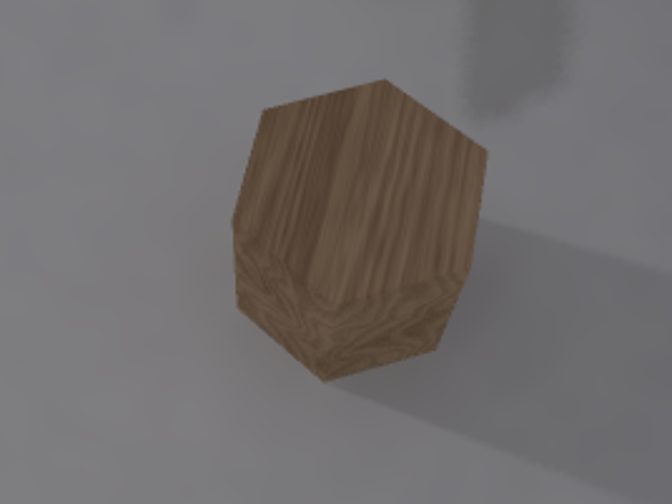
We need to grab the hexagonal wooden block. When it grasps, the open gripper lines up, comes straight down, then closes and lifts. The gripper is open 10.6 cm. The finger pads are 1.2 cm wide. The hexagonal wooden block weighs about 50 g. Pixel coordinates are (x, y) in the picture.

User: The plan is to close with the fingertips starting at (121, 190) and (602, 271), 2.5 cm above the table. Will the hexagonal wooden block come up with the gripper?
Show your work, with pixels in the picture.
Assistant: Way in: clear.
The fingers overlap it by 1.8 cm from their tips.
Width at the pads: 4.7 cm
Once gripped, the pads press on it head-on.
Weight: about 50 g
Center of mass: (353, 235), 0.1 cm horizontally from the middle of where it's gripped
The pads can hold that.
Answer: Yes
